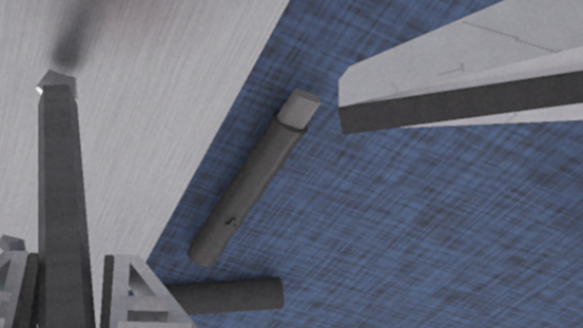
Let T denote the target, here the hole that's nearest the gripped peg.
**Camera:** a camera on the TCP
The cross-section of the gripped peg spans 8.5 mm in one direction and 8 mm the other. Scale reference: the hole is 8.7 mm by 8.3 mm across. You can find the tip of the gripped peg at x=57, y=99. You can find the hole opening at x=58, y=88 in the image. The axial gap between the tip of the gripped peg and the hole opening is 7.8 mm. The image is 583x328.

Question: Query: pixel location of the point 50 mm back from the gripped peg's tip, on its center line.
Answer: x=64, y=268
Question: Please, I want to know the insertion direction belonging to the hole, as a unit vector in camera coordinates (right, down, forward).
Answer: [0.01, -0.75, 0.66]
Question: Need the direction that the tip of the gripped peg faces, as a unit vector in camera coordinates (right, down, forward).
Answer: [-0.13, -0.70, 0.70]
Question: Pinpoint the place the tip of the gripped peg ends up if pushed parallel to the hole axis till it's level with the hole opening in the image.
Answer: x=61, y=79
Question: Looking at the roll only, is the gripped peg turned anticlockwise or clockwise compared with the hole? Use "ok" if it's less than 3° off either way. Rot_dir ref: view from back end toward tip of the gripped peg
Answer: Anticlockwise
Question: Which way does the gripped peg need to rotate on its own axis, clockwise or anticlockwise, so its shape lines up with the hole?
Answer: Clockwise
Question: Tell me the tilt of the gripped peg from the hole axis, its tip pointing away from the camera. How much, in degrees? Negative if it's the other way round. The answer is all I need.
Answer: +5.3
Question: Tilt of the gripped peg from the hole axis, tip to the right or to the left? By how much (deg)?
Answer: Left, 6.7°
